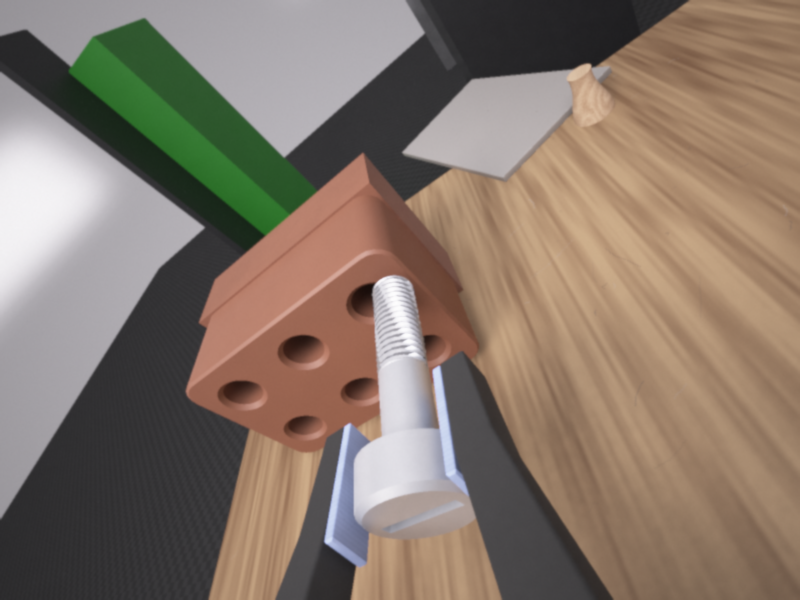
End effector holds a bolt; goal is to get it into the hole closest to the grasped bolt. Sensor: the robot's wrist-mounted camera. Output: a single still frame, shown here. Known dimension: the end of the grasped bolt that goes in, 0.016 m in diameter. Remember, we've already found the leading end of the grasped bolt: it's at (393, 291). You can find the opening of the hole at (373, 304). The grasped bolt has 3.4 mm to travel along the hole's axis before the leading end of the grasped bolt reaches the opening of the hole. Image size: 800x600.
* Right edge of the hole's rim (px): (395, 300)
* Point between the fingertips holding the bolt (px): (402, 409)
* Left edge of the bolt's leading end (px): (374, 293)
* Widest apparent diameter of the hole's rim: 44 px
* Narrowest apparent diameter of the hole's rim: 34 px
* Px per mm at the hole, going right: 2.5
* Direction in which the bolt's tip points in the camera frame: [-0.09, -0.66, 0.75]
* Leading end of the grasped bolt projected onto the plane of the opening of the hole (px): (392, 285)
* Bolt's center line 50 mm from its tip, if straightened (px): (415, 398)

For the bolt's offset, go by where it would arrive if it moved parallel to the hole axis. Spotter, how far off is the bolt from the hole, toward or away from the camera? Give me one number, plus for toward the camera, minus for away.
+7.4 mm

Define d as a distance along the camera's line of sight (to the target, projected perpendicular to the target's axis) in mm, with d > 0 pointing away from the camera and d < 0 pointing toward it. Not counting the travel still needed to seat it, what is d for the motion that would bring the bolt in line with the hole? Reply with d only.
7.4

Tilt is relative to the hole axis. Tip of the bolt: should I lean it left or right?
Left.

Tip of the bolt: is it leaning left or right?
Right.

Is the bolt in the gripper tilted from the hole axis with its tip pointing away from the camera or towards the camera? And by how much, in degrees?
Towards, 2.2 degrees

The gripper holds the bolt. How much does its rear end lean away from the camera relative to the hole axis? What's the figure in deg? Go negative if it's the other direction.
2.2
